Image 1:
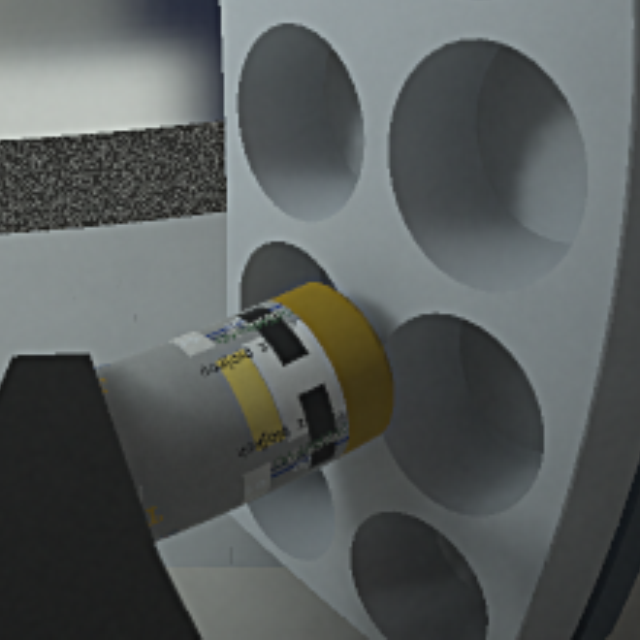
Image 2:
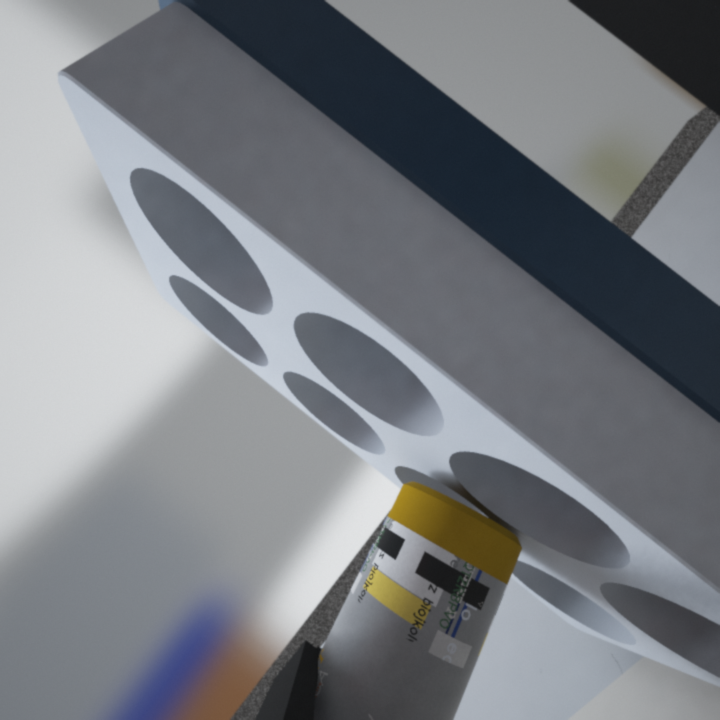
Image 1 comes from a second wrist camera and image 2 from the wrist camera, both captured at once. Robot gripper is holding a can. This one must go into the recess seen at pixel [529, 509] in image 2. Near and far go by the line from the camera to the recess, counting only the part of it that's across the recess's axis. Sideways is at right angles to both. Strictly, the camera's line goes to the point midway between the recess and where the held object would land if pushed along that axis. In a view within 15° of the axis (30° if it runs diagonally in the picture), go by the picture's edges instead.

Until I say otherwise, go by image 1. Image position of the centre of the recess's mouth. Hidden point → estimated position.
[451, 418]
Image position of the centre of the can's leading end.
[346, 357]
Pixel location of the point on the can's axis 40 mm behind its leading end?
[177, 434]
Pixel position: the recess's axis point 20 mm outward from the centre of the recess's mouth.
[377, 461]
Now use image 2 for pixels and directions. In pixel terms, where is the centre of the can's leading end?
[462, 509]
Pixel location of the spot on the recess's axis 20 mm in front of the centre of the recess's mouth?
[490, 582]
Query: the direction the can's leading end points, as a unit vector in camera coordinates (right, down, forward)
[0.47, -0.84, 0.26]
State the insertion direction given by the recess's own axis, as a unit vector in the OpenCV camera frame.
[0.59, -0.72, 0.36]
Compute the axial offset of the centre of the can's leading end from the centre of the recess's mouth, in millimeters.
3.4 mm
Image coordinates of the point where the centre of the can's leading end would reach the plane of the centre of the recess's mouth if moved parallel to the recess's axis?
[468, 499]
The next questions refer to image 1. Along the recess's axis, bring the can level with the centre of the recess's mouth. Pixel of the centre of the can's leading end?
[358, 352]
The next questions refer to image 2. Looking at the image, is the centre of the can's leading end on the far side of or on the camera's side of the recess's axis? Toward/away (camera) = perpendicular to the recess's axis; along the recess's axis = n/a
far side
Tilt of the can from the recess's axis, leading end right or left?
left
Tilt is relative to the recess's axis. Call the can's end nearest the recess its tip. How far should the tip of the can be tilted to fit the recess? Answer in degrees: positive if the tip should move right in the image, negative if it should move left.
+6°
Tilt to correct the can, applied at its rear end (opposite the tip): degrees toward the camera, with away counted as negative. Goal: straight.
9°
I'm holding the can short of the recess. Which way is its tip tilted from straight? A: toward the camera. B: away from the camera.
A
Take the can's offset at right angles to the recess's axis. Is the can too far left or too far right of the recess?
left
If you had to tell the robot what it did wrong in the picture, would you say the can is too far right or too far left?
I'd say it's too far left.
